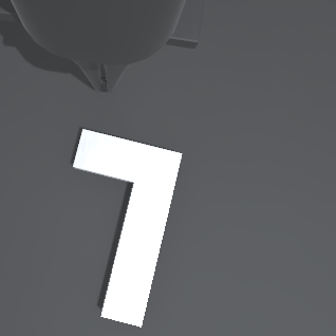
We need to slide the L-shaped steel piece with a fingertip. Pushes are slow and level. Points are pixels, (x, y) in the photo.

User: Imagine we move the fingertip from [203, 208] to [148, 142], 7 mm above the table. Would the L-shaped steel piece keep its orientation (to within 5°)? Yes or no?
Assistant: No
